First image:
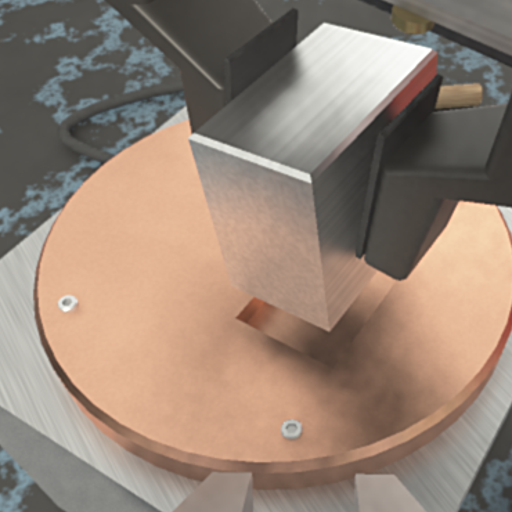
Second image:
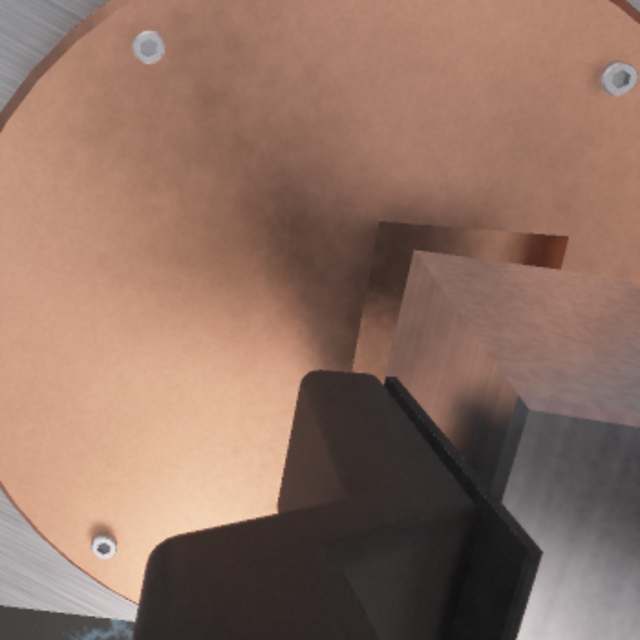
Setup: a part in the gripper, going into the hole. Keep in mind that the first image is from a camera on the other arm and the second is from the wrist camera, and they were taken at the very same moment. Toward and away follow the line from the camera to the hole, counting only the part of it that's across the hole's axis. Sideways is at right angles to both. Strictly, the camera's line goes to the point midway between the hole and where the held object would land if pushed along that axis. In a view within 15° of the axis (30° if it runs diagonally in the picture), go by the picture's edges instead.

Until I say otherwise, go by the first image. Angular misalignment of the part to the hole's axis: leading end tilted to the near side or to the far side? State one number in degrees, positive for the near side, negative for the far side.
+2.2
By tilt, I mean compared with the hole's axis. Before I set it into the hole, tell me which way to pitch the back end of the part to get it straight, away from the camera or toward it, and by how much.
Toward the camera by 2.2°
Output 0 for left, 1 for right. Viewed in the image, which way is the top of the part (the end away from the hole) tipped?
0
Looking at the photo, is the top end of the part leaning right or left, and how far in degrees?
Left, 4.9°
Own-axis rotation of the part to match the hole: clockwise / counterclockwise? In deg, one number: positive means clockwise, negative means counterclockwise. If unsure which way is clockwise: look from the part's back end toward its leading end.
-1.6
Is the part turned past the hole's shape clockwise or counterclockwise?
clockwise
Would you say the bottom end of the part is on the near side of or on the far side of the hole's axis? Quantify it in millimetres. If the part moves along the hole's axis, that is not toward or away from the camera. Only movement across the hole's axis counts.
0 mm
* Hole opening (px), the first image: (332, 280)
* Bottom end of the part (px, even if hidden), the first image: (333, 248)
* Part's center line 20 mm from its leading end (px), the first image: (325, 169)
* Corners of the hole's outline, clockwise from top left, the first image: (331, 207), (421, 245), (332, 368), (235, 318)
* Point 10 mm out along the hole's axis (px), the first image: (332, 249)
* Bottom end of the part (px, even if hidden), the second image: (476, 404)
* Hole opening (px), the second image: (444, 363)
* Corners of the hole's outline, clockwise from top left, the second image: (379, 221), (569, 236), (503, 494), (332, 476)
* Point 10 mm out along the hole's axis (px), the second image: (473, 400)
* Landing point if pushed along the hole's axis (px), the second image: (445, 364)
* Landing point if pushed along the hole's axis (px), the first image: (332, 281)
